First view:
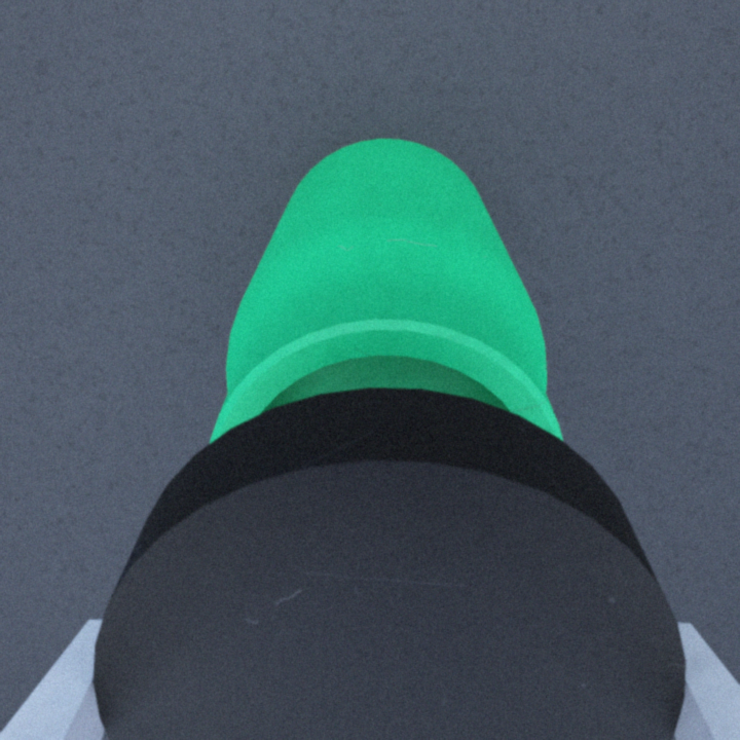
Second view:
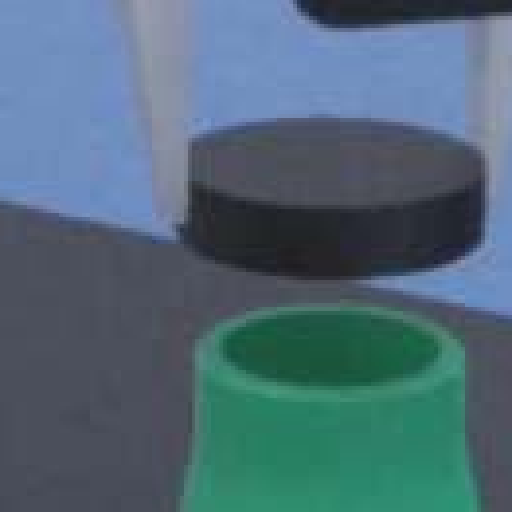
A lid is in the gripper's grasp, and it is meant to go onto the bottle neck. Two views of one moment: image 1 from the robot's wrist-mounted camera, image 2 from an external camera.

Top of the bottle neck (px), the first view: x=386, y=489
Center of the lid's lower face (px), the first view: x=386, y=609
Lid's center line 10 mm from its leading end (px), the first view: x=387, y=685
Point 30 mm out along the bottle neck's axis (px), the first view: x=386, y=670
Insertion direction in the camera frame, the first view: [0.02, -0.43, 0.90]
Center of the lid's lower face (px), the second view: x=330, y=230
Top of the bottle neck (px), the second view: x=331, y=347
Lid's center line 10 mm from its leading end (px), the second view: x=331, y=174
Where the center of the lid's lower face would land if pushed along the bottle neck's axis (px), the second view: x=329, y=346
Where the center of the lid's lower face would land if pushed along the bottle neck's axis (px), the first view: x=386, y=493

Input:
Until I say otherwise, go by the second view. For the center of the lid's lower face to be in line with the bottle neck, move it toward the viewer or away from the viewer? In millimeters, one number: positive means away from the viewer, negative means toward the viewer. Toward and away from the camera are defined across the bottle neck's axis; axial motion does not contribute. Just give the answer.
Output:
-1
